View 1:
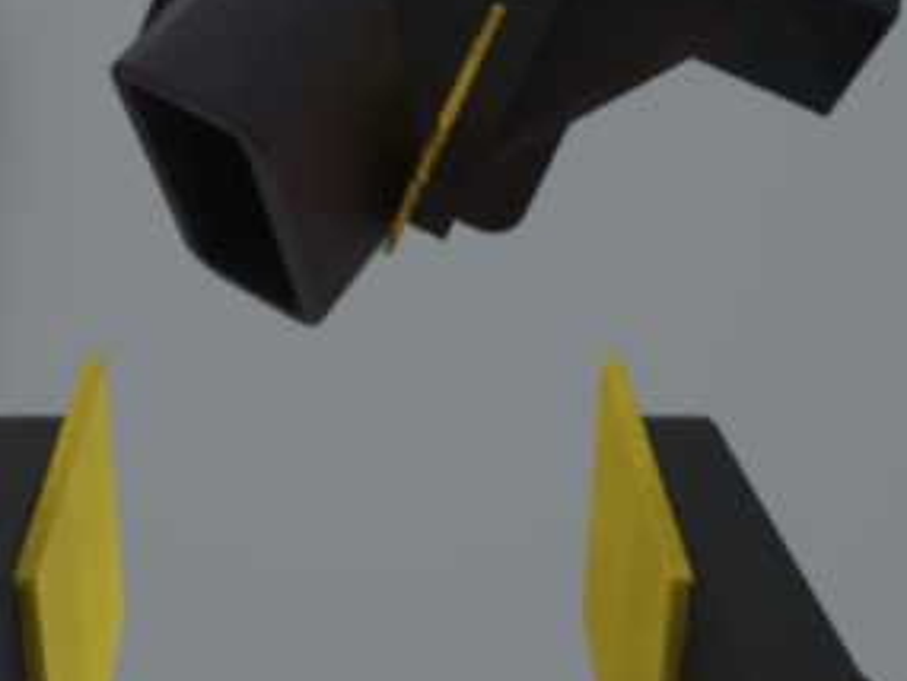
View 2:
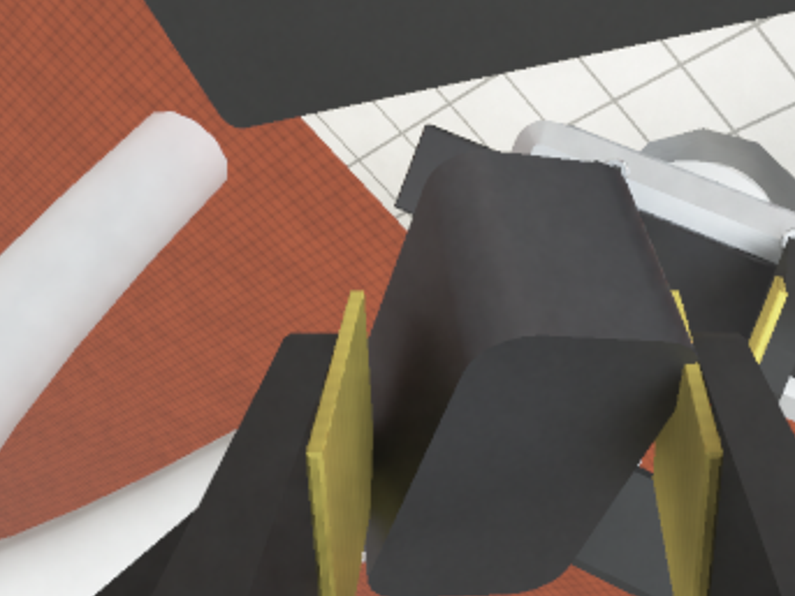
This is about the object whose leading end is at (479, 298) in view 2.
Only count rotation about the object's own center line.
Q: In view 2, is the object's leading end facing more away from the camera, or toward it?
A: away
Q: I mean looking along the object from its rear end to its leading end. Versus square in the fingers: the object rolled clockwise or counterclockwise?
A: clockwise
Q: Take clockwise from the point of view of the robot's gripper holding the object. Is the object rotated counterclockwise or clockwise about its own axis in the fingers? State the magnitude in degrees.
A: clockwise, 19°
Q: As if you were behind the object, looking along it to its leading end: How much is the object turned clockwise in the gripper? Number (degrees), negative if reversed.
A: 19
